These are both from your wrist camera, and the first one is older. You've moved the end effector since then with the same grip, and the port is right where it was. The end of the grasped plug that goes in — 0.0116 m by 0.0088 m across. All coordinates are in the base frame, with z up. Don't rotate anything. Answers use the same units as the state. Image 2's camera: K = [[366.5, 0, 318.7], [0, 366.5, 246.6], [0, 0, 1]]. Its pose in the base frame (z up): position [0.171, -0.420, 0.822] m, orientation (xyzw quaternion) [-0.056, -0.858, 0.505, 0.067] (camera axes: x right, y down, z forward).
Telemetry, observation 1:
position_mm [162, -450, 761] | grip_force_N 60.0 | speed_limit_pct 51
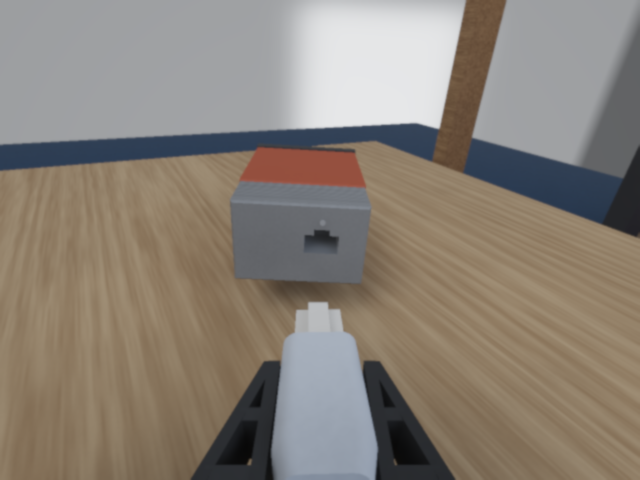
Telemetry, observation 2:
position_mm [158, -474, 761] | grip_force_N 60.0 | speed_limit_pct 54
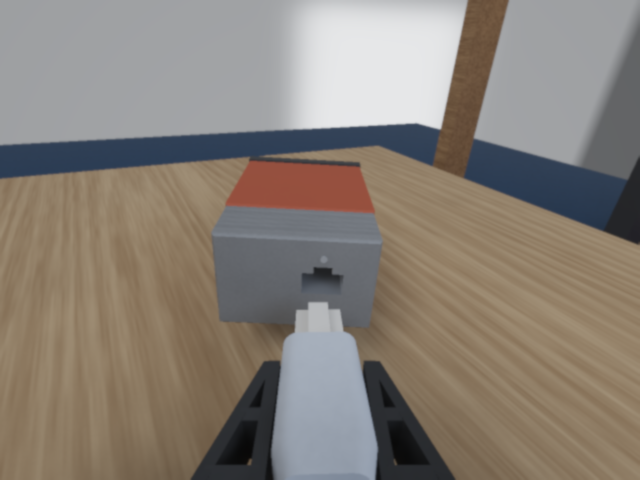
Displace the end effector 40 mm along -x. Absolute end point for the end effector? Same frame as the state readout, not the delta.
[118, -474, 761]
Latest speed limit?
54%
